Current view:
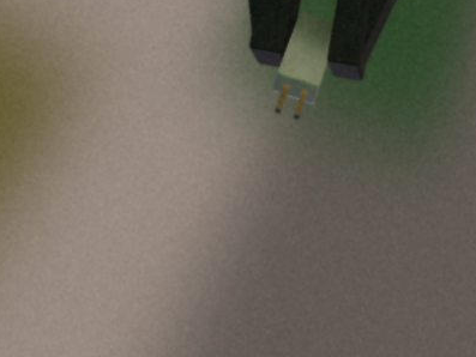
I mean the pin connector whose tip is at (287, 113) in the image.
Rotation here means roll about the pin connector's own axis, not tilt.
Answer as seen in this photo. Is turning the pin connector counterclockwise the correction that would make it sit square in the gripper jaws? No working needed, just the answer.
Yes
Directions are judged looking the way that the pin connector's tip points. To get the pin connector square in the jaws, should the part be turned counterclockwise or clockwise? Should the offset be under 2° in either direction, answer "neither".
Clockwise
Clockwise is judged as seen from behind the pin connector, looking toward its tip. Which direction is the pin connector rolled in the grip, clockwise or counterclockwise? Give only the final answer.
Counterclockwise
